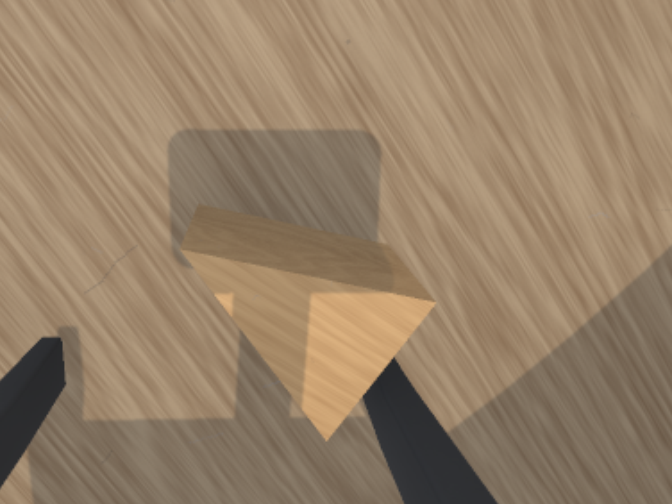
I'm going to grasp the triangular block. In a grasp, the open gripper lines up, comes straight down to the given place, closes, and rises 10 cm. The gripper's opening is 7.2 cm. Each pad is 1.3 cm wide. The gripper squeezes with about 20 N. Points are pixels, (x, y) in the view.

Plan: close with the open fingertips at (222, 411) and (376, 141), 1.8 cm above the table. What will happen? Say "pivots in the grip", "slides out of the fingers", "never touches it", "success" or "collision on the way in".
success
